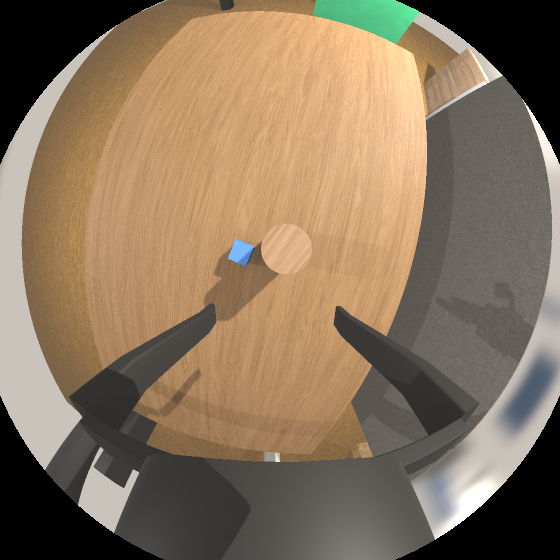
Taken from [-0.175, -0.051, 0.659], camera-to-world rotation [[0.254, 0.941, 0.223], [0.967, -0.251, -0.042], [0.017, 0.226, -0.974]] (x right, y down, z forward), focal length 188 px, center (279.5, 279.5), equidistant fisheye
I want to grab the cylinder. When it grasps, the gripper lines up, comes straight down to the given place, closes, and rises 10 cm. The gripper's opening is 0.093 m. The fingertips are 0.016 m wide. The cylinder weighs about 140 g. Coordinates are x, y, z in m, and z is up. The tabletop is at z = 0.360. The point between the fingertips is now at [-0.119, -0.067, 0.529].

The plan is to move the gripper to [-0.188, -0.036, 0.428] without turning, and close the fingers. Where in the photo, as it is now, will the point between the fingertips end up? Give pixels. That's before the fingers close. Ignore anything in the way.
[285, 223]

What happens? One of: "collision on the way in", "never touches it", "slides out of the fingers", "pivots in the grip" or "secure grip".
slides out of the fingers

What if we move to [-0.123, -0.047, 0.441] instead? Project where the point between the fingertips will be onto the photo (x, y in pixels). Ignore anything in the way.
[291, 278]

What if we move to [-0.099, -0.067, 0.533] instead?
[281, 340]

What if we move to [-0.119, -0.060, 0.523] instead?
[283, 311]

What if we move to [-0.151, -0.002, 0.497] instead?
[336, 249]

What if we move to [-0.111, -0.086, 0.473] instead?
[260, 305]

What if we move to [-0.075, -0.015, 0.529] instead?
[347, 344]

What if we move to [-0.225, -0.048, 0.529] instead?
[262, 169]

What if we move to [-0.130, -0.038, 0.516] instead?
[307, 288]
